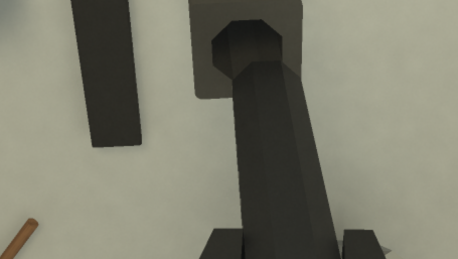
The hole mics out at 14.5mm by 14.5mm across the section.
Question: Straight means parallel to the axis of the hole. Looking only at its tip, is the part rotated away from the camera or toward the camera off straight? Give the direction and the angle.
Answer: Away from the camera, 7°
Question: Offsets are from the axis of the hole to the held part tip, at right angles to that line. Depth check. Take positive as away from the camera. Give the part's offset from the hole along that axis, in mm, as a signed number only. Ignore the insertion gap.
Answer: +6
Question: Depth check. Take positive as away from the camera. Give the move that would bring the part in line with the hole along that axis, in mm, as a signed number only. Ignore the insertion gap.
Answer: -6
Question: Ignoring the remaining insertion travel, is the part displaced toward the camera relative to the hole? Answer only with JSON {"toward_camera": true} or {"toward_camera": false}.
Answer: {"toward_camera": false}
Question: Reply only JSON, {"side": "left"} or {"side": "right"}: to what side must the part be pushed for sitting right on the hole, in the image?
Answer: {"side": "left"}
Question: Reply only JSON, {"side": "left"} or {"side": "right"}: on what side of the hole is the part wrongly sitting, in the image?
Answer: {"side": "right"}
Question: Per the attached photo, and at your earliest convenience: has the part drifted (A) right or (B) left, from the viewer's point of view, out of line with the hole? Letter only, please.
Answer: A
